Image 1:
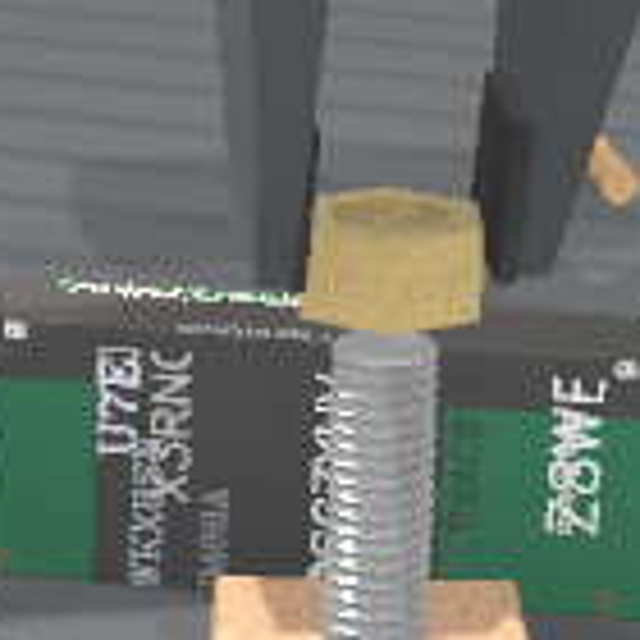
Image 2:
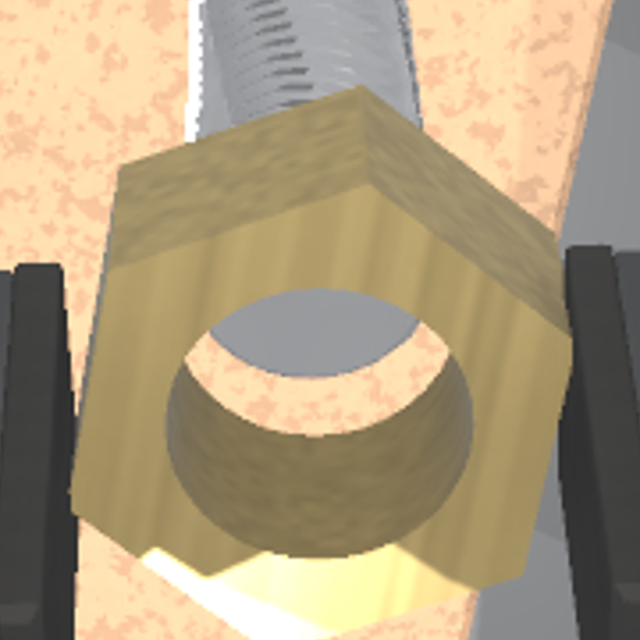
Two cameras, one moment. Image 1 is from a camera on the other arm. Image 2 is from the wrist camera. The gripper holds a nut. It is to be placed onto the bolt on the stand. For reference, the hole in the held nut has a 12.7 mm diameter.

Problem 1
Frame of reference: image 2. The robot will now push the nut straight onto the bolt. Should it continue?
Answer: Yes. It's lined up and straight, so slide it straight on.
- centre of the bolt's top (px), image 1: (385, 343)
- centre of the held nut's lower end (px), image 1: (387, 305)
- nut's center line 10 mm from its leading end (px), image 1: (390, 215)
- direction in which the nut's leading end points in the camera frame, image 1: [-0.03, 0.97, 0.23]
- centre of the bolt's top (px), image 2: (311, 270)
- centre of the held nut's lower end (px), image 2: (315, 309)
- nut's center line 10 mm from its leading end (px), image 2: (319, 424)
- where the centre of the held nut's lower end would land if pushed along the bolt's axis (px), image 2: (313, 265)
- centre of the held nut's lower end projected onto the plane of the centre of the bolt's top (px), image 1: (386, 342)
